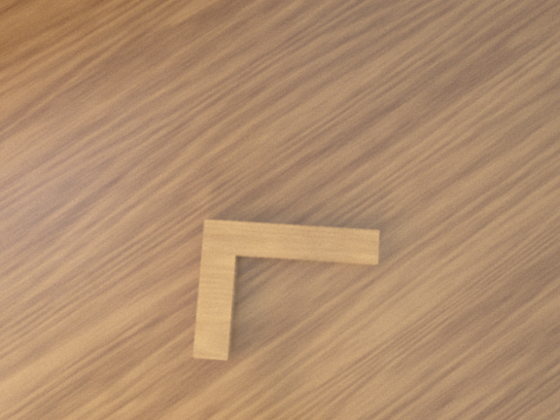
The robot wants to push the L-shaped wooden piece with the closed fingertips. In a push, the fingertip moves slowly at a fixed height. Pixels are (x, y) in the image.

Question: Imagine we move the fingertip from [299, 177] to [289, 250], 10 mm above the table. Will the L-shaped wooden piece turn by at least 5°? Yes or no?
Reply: Yes
